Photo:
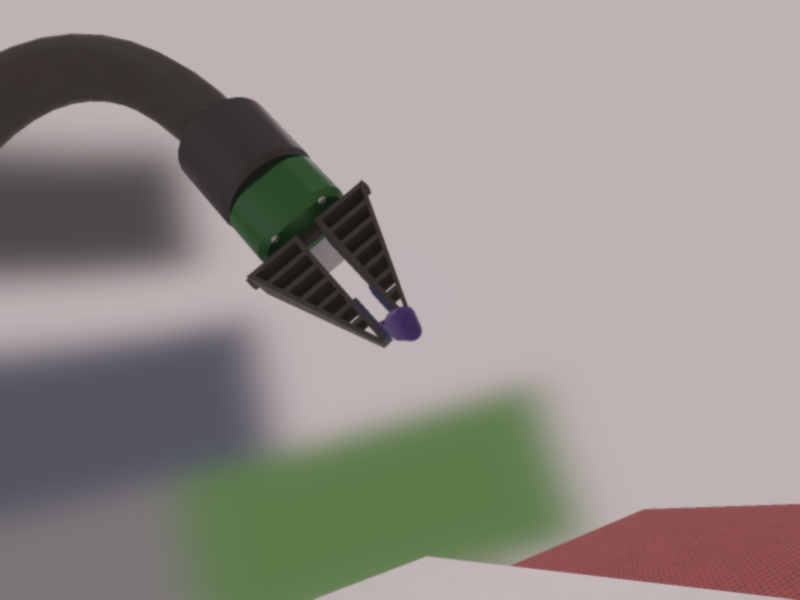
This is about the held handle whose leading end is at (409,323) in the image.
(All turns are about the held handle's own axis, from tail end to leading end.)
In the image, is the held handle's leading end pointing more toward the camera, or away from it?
Toward

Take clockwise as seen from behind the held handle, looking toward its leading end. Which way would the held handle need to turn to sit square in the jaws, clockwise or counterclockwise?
Clockwise
